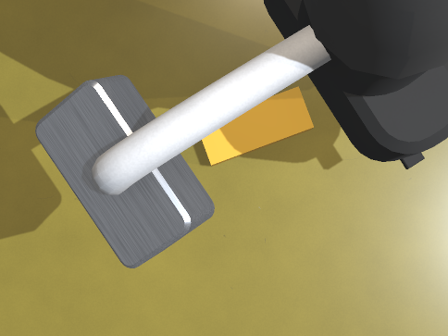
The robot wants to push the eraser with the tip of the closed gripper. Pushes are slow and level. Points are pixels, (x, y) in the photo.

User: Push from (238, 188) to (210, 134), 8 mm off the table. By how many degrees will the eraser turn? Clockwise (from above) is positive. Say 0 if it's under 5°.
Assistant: 36

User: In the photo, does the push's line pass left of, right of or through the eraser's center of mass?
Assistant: Left of it

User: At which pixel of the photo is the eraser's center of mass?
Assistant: (254, 126)

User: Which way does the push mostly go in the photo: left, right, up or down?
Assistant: up
